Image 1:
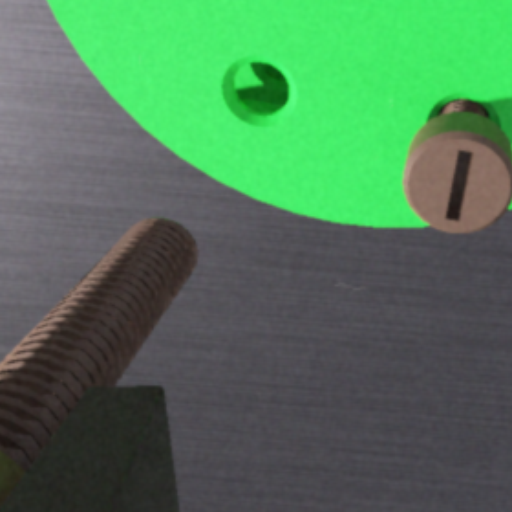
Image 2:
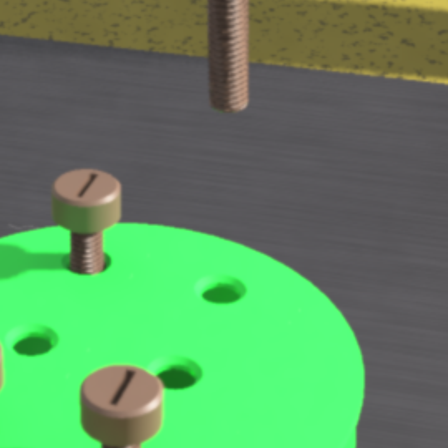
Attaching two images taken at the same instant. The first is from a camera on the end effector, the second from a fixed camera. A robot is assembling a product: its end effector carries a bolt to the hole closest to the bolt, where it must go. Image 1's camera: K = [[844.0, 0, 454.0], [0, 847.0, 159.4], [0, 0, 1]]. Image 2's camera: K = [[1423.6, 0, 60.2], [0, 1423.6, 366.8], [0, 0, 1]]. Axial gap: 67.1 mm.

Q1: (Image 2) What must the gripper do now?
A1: Swing the bolt's back end 3 degrees right and 7 degrees away from the camera, pivoting on its tip. Shift the bolt 0.9 mm right and 1.8 mm towards the camera. Then guide it straight in.
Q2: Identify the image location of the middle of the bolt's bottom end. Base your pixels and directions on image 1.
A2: (161, 250)
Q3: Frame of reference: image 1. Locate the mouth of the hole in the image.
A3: (259, 91)
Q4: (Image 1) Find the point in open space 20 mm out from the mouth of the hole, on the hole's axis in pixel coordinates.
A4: (235, 125)
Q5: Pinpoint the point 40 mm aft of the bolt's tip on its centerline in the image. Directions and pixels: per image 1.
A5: (44, 394)
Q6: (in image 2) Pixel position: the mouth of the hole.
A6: (220, 289)
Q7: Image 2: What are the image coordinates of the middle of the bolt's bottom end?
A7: (228, 102)
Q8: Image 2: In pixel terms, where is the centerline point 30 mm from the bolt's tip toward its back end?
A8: (227, 15)
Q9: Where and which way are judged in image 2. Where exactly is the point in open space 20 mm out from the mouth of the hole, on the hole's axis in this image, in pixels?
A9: (223, 238)
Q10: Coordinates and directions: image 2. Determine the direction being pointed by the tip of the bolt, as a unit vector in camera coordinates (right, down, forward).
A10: [0.09, 0.71, 0.70]
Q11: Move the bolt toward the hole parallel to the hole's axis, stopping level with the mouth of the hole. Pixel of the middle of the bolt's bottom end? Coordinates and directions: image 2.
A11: (218, 286)
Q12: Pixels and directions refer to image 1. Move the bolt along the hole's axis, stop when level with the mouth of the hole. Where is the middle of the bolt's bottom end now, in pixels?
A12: (264, 99)
